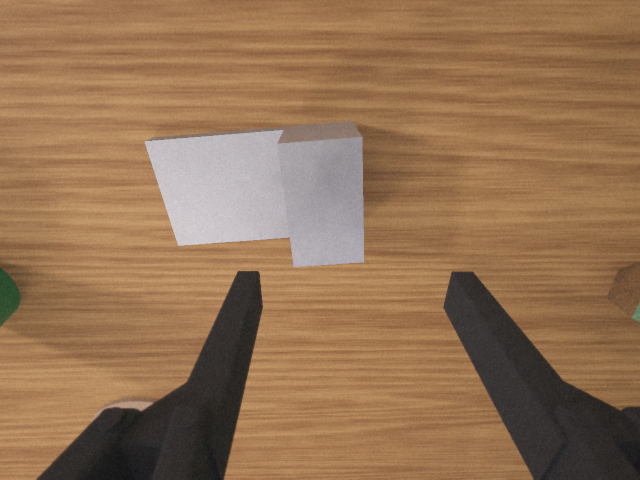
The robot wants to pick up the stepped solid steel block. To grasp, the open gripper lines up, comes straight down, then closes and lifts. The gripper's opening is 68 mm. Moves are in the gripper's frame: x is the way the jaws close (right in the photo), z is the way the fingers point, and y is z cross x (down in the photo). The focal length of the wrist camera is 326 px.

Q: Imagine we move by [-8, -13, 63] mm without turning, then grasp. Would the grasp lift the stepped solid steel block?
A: Yes.
